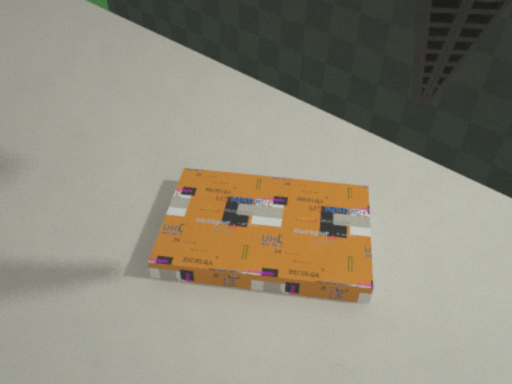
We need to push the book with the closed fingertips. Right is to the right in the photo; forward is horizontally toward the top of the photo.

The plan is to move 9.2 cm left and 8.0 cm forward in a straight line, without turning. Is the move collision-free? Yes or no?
Yes
